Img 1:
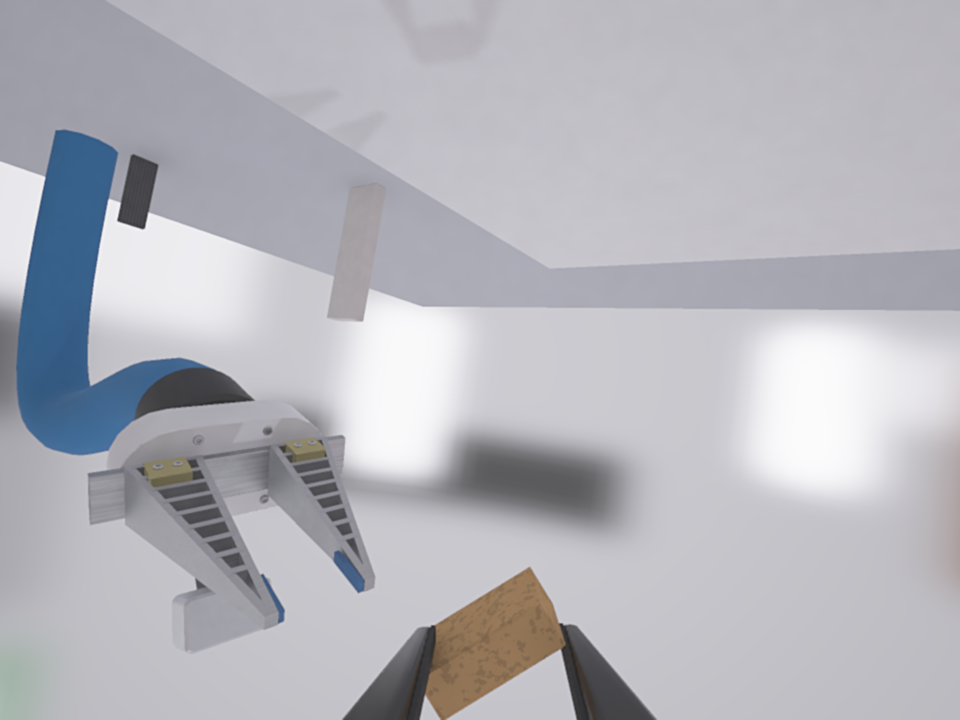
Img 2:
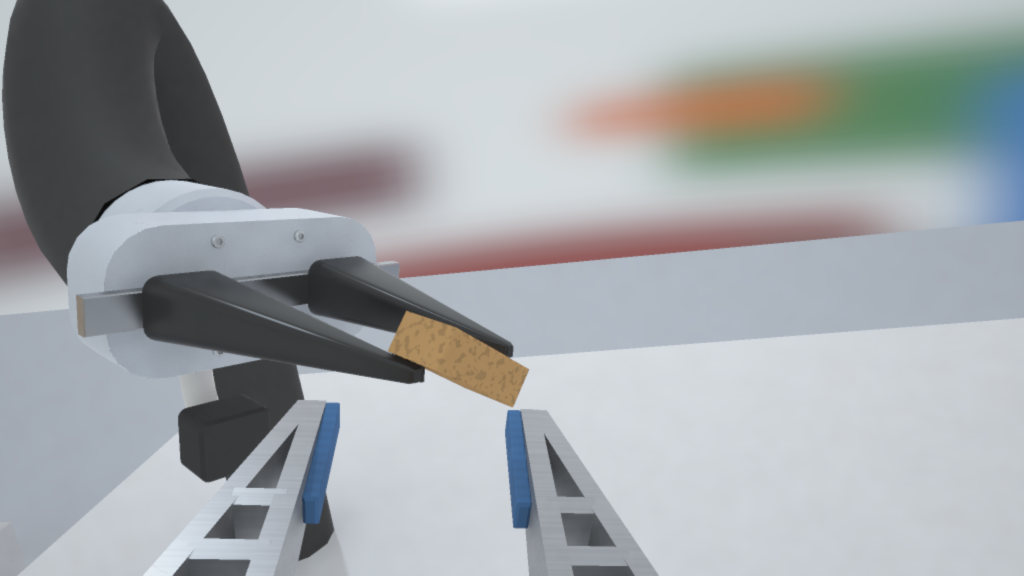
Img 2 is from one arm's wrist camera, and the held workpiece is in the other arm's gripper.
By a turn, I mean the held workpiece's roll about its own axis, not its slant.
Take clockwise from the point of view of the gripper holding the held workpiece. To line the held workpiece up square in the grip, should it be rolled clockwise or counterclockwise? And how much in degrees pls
30° clockwise

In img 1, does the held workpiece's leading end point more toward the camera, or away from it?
Away

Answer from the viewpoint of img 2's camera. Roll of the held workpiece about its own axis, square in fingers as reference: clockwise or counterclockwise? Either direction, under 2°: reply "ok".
Clockwise

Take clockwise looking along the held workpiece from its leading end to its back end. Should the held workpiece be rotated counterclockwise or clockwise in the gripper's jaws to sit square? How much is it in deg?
30° counterclockwise
